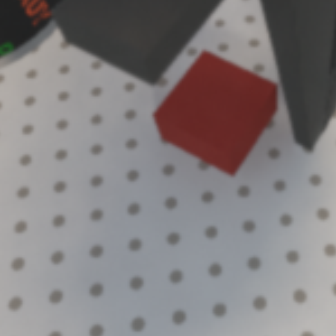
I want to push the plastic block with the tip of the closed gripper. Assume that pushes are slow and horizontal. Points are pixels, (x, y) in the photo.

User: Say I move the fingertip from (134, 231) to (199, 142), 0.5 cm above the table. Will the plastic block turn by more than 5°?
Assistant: No.
